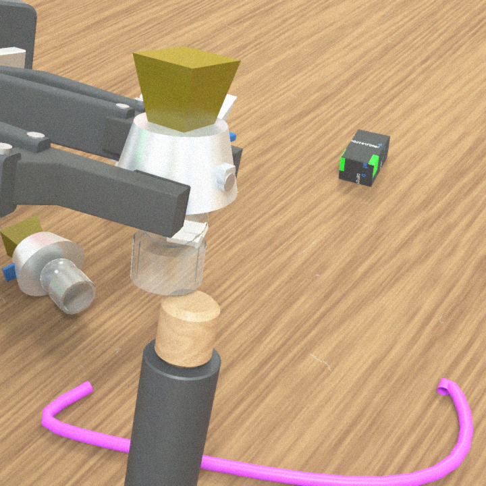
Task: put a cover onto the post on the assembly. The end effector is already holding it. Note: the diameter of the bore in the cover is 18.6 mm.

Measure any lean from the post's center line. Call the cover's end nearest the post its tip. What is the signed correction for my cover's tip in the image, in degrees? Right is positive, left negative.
-3°

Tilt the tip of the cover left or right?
Left

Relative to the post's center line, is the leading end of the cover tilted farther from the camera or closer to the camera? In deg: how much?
farther, 1°

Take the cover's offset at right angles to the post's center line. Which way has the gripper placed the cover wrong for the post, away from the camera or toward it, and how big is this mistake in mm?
Away from the camera, 10.5 mm.

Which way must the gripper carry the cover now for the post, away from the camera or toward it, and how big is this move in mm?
Toward the camera, 10.5 mm.

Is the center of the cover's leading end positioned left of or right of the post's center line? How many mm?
left, 8.9 mm
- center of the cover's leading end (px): [166, 278]
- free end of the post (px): [191, 300]
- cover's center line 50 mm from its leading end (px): [181, 125]
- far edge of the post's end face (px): [193, 289]
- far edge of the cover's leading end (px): [169, 262]
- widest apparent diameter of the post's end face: 46 px
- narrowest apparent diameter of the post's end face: 22 px
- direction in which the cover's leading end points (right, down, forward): [-0.13, 0.90, 0.42]
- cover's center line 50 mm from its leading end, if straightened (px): [189, 125]
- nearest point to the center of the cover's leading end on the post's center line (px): [192, 298]
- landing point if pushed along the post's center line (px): [166, 280]
